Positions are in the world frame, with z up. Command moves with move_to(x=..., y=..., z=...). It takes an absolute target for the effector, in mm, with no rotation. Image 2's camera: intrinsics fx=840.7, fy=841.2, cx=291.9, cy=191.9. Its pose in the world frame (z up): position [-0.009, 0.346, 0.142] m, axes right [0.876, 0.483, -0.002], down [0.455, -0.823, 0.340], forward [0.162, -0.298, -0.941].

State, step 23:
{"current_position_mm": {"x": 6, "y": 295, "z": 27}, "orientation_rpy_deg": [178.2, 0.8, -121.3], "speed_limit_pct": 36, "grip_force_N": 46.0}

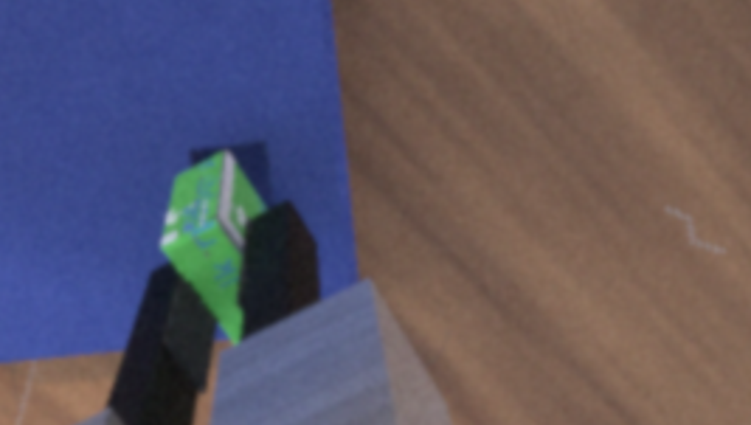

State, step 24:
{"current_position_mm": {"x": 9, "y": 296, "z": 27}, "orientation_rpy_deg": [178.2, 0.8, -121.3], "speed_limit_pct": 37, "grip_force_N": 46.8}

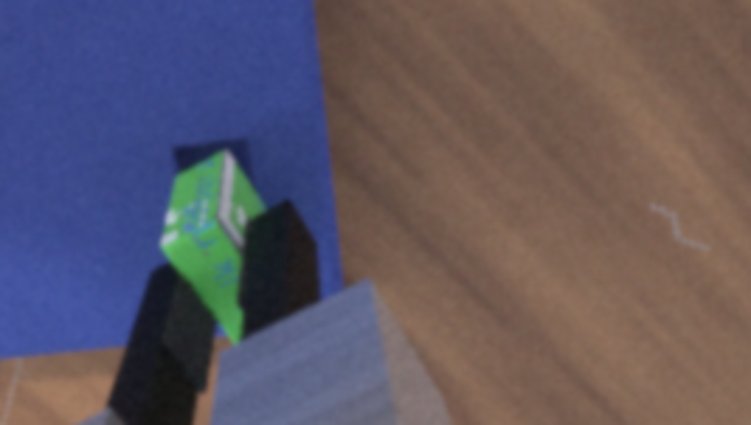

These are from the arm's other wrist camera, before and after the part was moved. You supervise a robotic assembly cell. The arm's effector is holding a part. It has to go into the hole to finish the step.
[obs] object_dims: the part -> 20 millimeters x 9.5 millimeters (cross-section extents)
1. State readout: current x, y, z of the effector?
{"x": 9, "y": 296, "z": 27}
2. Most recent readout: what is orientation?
[178.2, 0.8, -121.3]
